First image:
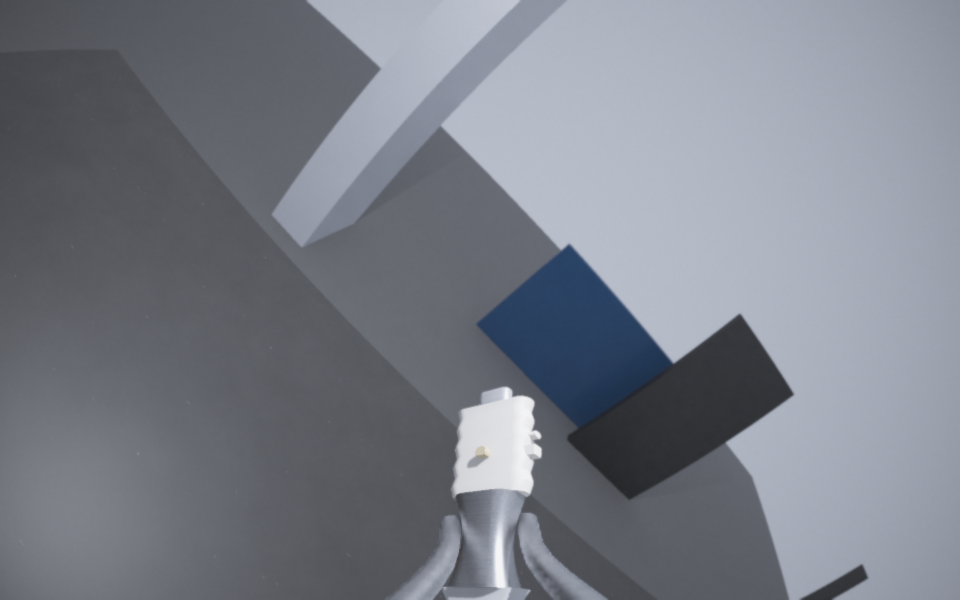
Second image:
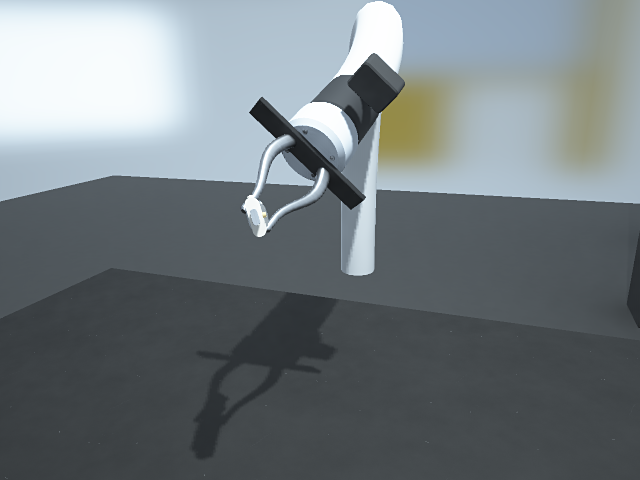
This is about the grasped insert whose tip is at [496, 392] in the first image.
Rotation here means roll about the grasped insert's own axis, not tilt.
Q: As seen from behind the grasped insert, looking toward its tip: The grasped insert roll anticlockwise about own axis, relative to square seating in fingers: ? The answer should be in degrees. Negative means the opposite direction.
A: 31.2
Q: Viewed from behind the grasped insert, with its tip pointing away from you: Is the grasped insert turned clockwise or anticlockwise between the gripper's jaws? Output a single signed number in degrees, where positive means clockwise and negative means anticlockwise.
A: -31.2
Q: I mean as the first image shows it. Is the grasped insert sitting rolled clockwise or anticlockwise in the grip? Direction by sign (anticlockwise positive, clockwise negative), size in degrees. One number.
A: 31.2
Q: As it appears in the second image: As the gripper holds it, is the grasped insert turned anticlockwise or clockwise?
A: Clockwise
